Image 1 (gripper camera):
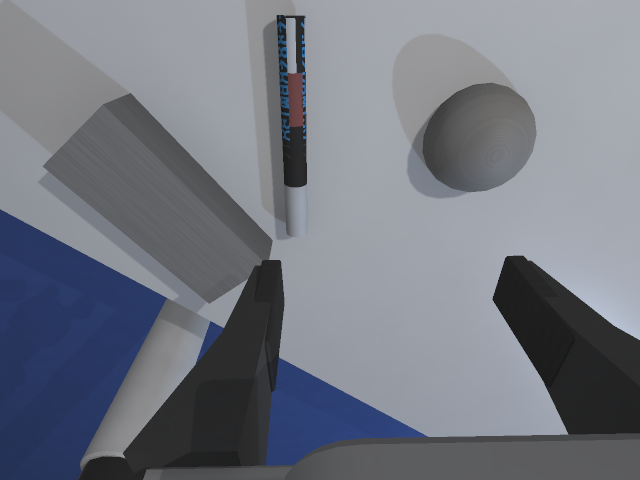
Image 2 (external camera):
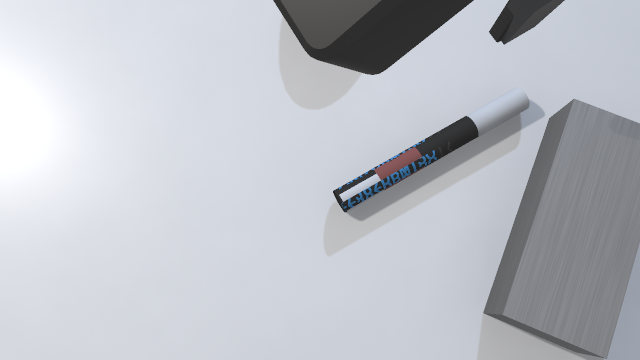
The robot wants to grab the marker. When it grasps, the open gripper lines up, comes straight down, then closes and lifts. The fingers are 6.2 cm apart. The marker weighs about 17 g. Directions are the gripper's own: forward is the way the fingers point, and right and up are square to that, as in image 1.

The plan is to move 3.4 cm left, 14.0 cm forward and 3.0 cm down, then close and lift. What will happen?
The fingers miss it, and close on air.

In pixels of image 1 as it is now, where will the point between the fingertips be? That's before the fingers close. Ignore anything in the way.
(298, 185)

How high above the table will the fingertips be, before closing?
2.3 cm
